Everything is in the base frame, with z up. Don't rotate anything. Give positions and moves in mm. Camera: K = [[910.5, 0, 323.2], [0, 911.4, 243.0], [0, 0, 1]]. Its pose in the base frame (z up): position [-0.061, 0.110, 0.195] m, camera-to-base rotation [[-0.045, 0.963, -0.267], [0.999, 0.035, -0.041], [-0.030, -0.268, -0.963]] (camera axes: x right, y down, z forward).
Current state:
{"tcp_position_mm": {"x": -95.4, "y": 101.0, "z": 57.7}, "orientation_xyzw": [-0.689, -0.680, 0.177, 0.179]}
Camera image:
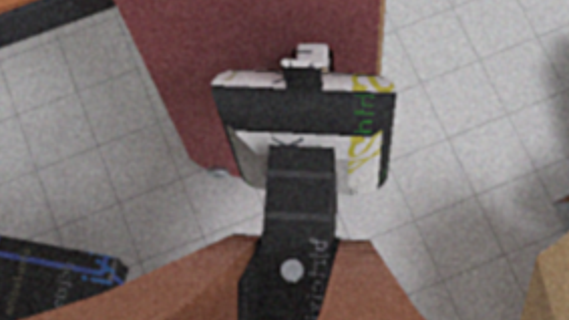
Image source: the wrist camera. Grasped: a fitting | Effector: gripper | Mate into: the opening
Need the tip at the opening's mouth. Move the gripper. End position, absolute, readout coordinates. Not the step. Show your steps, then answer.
Now at {"x": -95.4, "y": 101.0, "z": 57.7}
Move by {"x": -0.2, "y": -0.1, "z": -2.5}
x: -95.4 - 0.2 = -95.6
y: 101.0 - 0.1 = 100.9
z: 57.7 - 2.5 = 55.2
Answer: {"x": -95.6, "y": 100.9, "z": 55.2}
